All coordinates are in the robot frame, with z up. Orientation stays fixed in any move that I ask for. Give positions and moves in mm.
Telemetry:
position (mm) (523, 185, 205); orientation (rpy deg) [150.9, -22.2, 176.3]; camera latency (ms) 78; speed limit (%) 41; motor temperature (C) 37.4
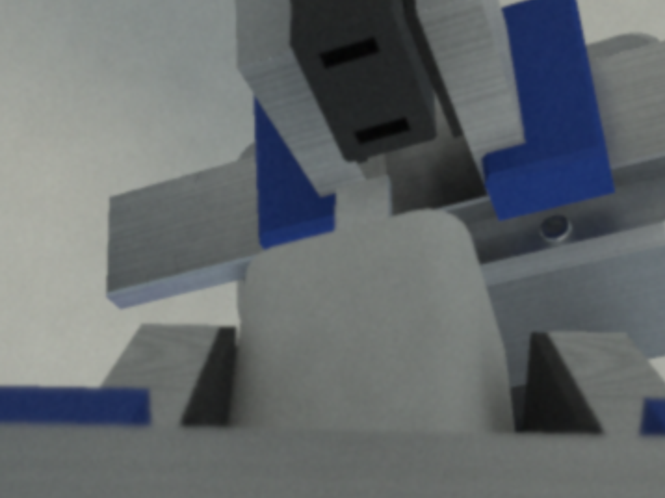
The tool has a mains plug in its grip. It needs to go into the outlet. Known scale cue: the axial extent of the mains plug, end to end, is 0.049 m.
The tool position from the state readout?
(523, 185, 205)
